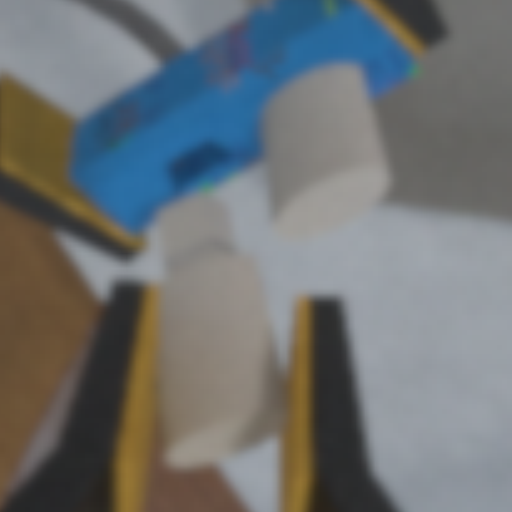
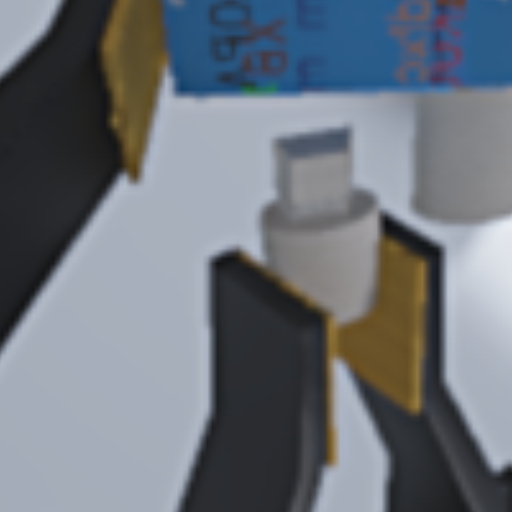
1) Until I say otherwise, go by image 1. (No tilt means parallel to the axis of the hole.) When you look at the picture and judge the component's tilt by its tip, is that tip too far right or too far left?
The tip is too far left.

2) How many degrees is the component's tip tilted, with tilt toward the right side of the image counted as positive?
-5.9°

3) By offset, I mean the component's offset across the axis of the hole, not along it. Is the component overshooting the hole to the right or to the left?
left

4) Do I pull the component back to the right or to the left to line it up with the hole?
right

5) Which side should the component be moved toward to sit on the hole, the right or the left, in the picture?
right

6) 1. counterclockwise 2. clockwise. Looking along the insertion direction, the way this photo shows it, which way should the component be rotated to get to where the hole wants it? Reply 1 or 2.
1

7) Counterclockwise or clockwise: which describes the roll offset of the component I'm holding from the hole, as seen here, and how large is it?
Clockwise, 8.5°.

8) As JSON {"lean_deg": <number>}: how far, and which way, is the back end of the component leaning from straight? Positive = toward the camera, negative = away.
{"lean_deg": -6.9}

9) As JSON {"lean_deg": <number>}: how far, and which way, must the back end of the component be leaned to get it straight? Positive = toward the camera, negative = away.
{"lean_deg": 6.9}
